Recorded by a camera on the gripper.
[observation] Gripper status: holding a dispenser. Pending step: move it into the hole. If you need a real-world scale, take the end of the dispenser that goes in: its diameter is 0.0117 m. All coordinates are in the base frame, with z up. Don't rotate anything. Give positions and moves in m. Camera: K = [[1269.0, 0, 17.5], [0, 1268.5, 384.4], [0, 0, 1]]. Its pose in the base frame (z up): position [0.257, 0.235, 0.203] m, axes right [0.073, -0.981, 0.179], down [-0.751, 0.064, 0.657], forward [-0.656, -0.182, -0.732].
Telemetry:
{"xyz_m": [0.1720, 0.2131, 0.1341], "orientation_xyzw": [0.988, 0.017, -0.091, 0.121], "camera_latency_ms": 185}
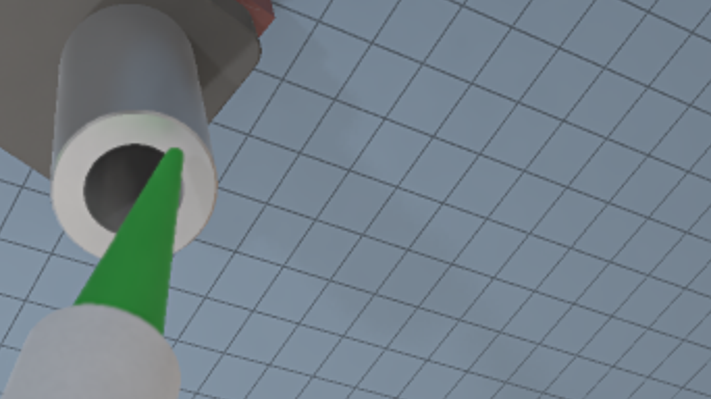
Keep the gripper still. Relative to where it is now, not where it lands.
[0.0000, 0.0000, 0.0000]

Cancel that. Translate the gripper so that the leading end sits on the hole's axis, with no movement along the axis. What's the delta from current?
[-0.0074, 0.0044, 0.0000]
